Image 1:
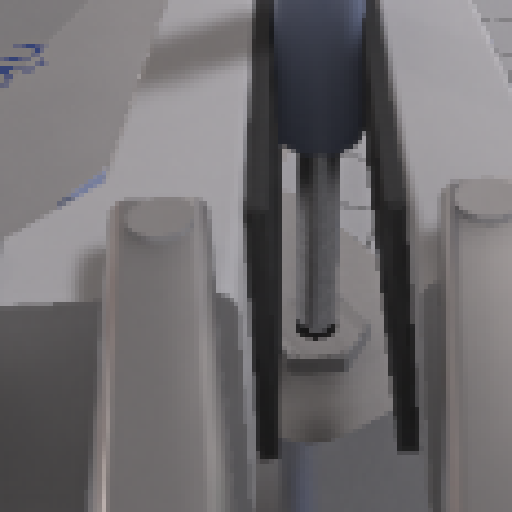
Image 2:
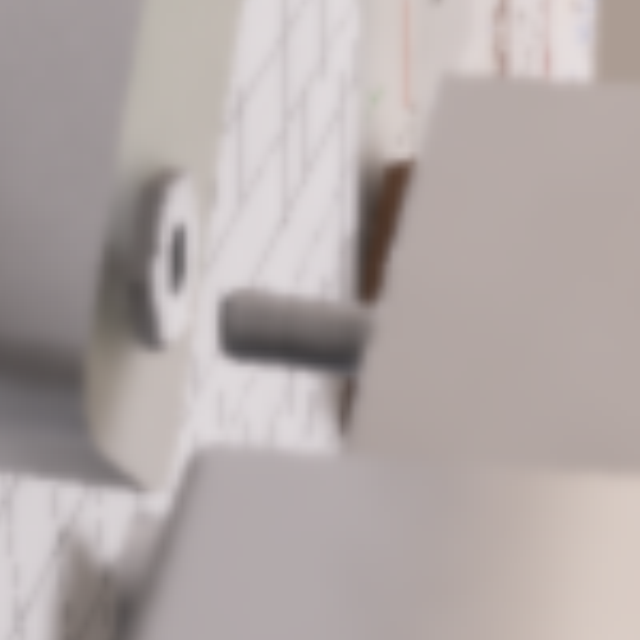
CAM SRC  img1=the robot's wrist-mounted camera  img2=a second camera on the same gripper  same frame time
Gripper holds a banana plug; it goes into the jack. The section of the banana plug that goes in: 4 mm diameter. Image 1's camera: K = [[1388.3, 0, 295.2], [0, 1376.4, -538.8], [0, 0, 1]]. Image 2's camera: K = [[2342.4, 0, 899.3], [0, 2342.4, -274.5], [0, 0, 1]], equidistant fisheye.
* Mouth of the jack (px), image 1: (316, 326)
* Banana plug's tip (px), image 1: (316, 320)
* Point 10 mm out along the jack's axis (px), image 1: (312, 225)
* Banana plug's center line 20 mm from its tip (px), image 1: (318, 111)
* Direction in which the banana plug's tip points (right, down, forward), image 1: [-0.01, 1.00, 0.03]
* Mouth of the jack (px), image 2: (176, 260)
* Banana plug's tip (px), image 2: (221, 322)
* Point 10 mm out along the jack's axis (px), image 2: (357, 278)
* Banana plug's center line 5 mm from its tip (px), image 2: (315, 335)
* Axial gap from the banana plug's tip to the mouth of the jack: 3 mm
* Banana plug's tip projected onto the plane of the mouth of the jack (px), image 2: (158, 315)
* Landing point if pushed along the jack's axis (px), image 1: (318, 356)
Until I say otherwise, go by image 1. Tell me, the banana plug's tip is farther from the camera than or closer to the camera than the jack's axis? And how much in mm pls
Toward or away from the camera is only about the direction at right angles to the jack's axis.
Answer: 4 mm closer
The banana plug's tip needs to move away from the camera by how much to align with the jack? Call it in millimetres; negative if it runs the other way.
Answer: 4
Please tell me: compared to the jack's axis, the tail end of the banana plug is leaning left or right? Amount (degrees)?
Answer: 3 degrees right
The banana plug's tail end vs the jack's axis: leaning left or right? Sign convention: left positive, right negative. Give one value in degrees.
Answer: -3
